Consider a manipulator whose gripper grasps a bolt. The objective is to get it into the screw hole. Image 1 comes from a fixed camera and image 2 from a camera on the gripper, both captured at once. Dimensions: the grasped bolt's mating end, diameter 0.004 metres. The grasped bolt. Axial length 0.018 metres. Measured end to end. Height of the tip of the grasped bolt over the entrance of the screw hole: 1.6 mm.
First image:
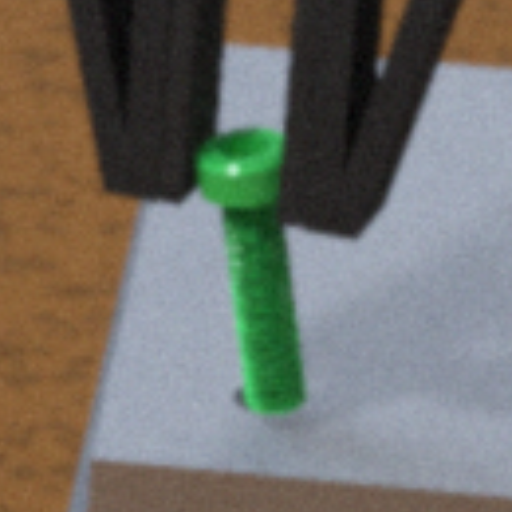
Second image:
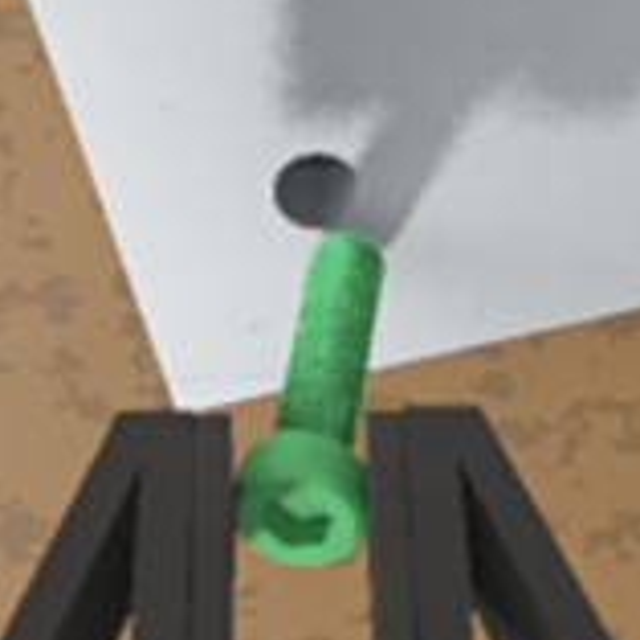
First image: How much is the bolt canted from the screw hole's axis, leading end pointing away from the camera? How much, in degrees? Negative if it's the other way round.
+5

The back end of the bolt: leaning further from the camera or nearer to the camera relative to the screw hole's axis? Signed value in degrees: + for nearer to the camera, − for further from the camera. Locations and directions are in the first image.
+5

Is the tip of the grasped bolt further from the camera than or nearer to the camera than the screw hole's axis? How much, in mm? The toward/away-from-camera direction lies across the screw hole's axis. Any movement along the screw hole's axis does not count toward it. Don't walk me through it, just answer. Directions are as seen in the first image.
nearer, 3.5 mm

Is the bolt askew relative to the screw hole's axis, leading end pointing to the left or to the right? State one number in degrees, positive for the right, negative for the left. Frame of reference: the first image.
+10

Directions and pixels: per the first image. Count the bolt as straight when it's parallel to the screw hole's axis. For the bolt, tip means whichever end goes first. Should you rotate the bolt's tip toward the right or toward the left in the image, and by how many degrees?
Toward the left, 10°
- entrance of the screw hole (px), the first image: (268, 399)
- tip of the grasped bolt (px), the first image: (277, 400)
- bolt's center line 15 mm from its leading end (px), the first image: (250, 195)
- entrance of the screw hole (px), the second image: (317, 191)
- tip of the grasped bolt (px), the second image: (348, 261)
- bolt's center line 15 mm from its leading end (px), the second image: (306, 469)
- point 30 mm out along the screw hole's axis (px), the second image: (329, 570)
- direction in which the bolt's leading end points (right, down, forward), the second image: [0.15, -0.64, 0.75]
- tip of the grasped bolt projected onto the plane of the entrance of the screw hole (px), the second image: (347, 245)
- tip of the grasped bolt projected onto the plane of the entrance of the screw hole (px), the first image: (275, 422)

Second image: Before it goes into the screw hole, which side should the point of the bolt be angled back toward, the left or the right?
It should be angled back toward the left.

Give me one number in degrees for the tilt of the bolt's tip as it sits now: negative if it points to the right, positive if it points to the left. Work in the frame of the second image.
-9°
